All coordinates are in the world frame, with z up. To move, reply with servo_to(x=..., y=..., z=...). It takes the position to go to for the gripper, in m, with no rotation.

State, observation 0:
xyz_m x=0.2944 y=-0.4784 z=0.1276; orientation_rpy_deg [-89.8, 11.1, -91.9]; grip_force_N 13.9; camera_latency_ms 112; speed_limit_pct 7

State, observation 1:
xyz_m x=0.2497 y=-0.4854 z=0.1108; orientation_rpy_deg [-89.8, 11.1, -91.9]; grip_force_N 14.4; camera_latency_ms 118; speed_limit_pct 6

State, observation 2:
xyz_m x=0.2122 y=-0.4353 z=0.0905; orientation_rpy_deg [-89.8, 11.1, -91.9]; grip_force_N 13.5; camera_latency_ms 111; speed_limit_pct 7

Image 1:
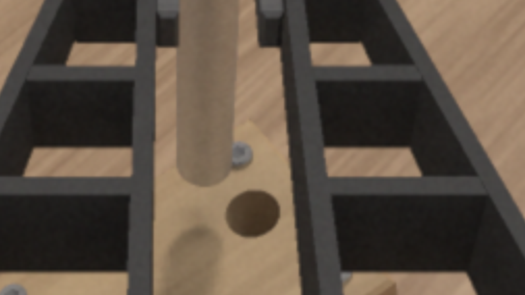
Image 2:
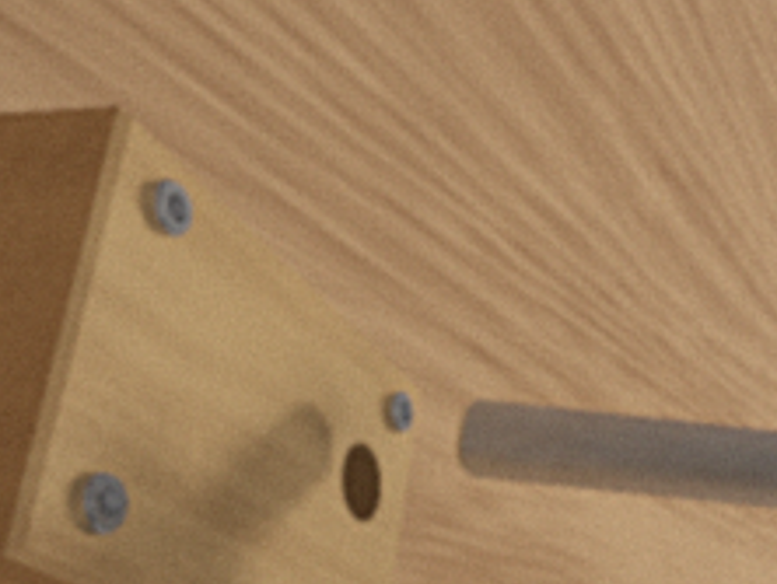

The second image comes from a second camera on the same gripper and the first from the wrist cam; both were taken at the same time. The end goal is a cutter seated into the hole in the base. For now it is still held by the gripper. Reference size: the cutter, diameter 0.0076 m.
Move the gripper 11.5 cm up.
servo_to(x=0.2122, y=-0.4353, z=0.2055)

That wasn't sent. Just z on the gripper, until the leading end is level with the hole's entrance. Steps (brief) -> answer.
Now at x=0.2122 y=-0.4353 z=0.0905
Move by x=0.0000 y=0.0000 z=-0.0121
x: 0.2122 + 0.0000 = 0.2122
y: -0.4353 + 0.0000 = -0.4353
z: 0.0905 - 0.0121 = 0.0784
Final answer: servo_to(x=0.2122, y=-0.4353, z=0.0784)
